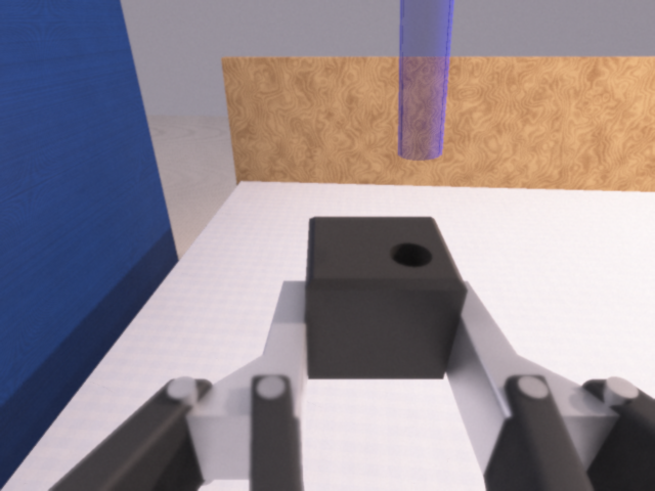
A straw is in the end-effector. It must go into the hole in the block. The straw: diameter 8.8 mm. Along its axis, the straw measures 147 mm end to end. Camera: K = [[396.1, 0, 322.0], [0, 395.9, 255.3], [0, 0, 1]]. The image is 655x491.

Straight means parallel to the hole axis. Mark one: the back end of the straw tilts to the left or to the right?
left
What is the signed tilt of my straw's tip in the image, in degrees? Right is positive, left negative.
5°
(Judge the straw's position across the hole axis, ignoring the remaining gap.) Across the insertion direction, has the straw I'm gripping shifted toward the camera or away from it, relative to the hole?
It has shifted away from the camera.
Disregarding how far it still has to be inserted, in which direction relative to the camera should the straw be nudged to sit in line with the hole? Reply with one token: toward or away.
toward
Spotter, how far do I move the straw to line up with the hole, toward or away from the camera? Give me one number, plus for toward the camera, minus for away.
+5 mm
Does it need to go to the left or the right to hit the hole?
right
